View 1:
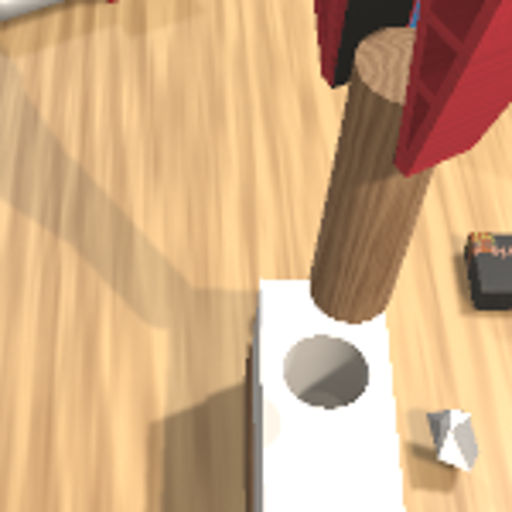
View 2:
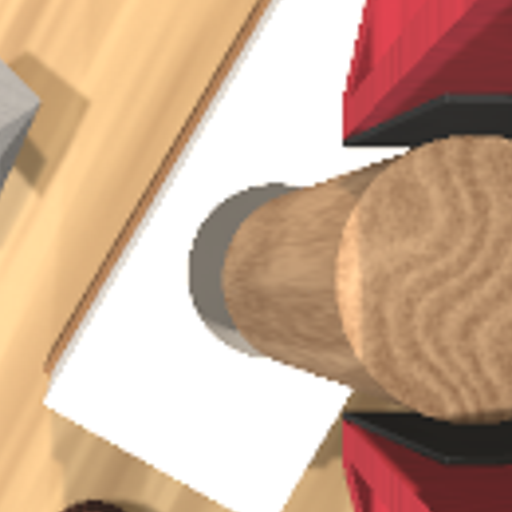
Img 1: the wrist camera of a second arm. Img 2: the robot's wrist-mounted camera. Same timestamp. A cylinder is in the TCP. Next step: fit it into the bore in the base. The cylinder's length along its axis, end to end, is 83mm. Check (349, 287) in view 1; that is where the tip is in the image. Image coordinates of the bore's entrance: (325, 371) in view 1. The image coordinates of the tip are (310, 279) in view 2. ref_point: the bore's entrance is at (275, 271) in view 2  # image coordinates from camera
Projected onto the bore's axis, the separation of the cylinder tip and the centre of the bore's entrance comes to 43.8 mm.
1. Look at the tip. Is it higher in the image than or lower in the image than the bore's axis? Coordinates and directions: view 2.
Higher

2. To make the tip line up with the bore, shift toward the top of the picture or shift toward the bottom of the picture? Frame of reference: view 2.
Down

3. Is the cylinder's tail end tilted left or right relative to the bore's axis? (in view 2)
Right

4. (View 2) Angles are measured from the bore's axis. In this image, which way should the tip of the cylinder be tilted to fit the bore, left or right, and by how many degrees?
Right, 3 degrees

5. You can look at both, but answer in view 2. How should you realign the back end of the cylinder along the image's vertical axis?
Tilt it down

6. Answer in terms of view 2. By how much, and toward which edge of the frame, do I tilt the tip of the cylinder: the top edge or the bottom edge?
5° toward the top edge

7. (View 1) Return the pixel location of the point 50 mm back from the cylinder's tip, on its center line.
(382, 168)

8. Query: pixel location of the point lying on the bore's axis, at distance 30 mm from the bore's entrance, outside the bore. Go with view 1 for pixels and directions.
(339, 310)

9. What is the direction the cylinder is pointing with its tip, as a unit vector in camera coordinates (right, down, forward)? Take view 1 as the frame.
[-0.06, 0.53, 0.85]

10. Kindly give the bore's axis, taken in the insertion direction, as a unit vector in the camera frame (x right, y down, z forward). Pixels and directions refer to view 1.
[-0.06, 0.61, 0.79]

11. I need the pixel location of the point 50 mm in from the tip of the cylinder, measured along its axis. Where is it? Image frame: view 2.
(391, 279)

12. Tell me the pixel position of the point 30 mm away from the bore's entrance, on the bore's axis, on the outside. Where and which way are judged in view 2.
(294, 291)

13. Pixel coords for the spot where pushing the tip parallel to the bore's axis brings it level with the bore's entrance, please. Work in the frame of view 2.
(280, 253)

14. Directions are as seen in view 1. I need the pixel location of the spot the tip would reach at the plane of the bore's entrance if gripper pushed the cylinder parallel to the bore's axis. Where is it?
(329, 378)

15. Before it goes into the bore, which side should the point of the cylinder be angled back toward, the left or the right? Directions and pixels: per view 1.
It should be angled back toward the right.

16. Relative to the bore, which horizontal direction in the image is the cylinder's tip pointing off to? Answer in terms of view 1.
Left
